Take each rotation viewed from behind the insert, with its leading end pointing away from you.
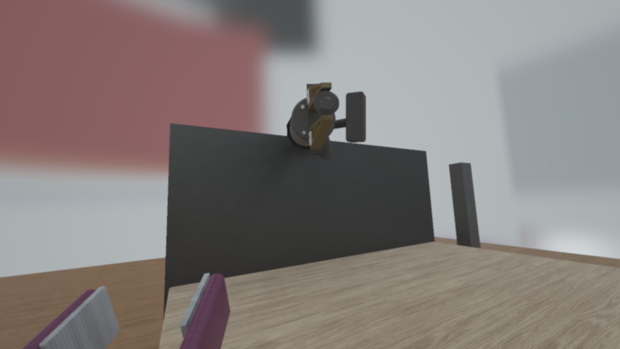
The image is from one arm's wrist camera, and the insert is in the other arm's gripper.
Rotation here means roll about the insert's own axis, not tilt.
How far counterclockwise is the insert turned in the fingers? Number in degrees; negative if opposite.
18.8
